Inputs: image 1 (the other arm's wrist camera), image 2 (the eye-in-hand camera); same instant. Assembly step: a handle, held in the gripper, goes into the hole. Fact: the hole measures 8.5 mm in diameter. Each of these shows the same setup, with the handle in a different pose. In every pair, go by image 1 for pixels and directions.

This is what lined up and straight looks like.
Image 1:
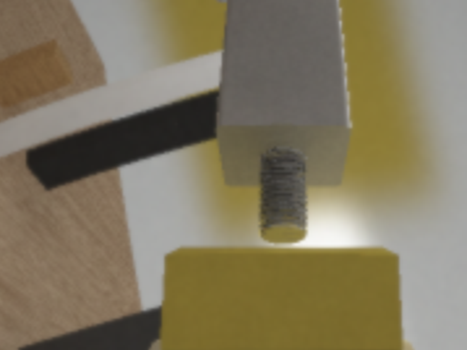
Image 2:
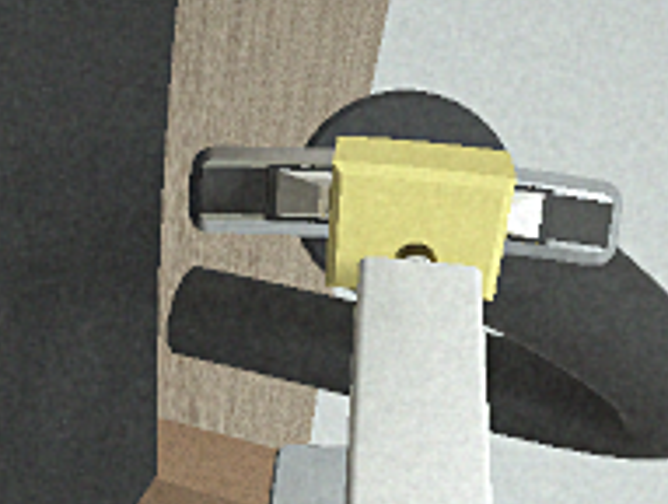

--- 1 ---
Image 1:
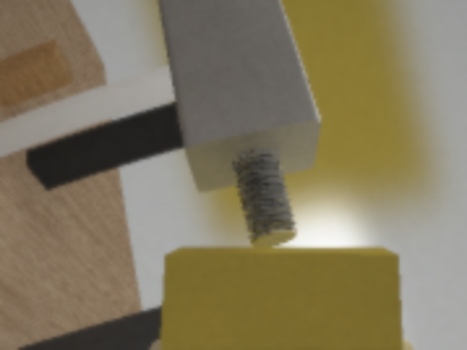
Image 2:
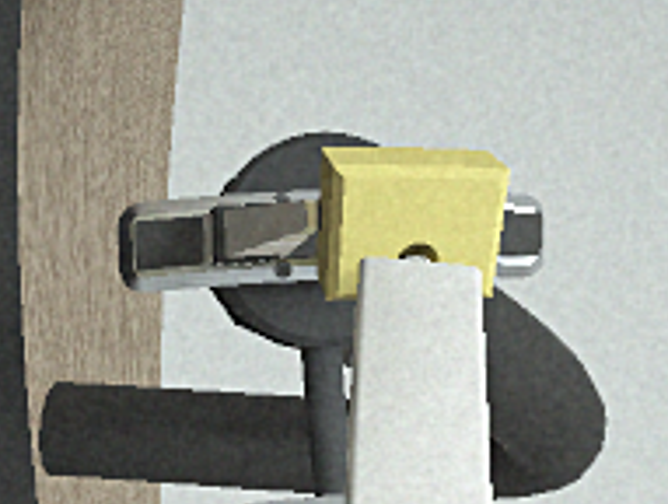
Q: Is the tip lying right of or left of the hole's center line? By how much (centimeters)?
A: left, 0.14 cm
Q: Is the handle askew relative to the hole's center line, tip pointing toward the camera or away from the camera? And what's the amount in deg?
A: away, 7.5°
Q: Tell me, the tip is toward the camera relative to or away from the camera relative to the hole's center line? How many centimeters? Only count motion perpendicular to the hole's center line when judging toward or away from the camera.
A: toward, 0.07 cm
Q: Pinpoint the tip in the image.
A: [274, 240]
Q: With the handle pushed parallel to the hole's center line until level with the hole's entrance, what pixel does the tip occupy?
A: [274, 260]
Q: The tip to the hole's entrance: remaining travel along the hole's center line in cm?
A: 0.35 cm

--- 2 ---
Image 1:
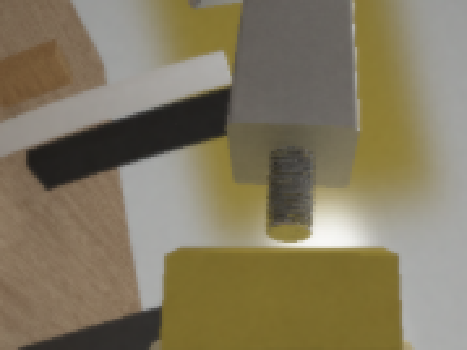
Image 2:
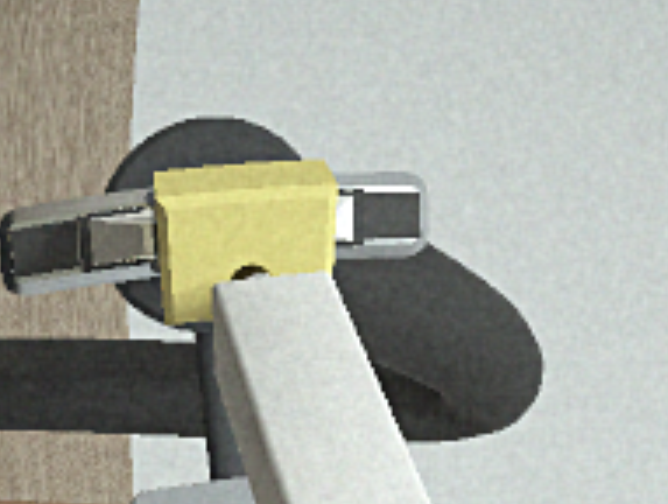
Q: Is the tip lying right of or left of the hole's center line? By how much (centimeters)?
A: right, 0.09 cm
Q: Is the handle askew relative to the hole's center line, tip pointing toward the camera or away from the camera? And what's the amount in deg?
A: toward, 0.3°
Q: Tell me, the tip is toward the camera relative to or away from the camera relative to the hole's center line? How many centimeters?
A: away, 0.10 cm
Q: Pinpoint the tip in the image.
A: [288, 234]
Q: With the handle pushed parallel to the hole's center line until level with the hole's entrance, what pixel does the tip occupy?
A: [289, 264]
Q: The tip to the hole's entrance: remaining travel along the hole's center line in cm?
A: 0.53 cm

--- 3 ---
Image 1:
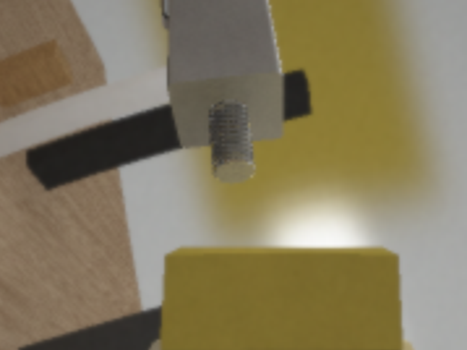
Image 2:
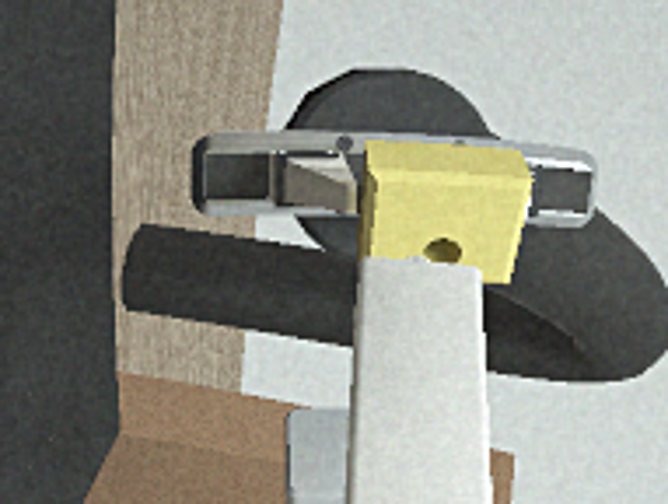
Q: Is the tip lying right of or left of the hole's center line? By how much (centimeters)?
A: left, 0.86 cm
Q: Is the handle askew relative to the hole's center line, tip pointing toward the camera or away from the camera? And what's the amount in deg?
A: toward, 4.8°
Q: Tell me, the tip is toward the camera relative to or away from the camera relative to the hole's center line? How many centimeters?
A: away, 0.95 cm
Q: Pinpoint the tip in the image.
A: [234, 172]
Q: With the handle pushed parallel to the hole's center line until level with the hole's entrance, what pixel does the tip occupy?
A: [231, 281]
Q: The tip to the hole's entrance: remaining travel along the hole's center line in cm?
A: 2.11 cm

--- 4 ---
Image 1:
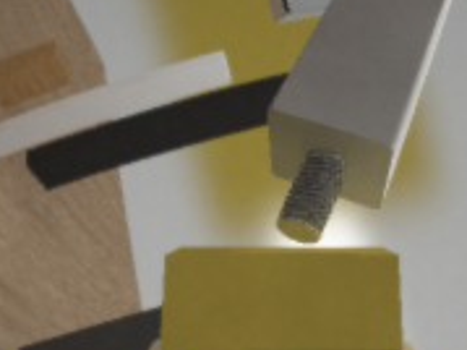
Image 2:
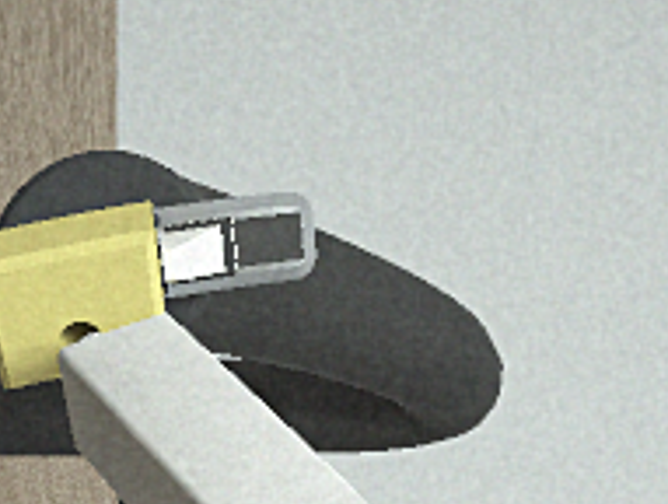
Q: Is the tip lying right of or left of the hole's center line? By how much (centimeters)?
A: right, 0.23 cm
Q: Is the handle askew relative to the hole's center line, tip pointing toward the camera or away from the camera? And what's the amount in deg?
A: toward, 2.8°
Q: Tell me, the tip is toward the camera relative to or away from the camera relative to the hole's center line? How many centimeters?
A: away, 0.02 cm
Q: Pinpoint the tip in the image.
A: [297, 232]
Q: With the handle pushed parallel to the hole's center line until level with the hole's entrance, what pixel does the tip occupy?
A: [297, 262]
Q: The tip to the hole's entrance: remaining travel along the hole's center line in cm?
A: 0.52 cm

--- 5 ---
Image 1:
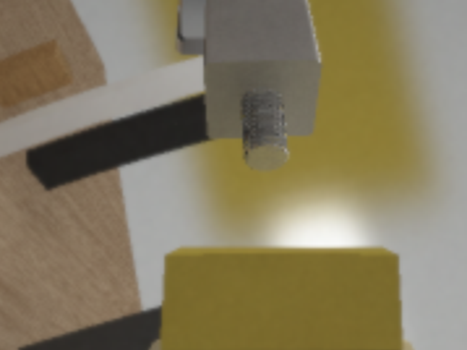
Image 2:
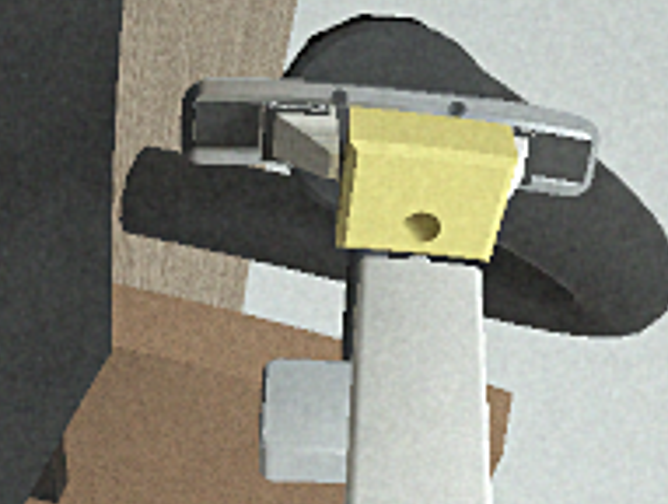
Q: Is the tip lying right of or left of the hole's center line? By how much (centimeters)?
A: left, 0.29 cm
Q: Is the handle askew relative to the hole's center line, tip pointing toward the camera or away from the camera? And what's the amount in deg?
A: toward, 9.6°
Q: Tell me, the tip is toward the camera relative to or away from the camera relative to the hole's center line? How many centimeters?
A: away, 0.46 cm
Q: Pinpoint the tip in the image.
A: [266, 158]
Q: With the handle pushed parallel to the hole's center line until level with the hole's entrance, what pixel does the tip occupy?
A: [265, 272]
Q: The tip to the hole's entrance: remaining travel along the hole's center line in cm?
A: 2.15 cm
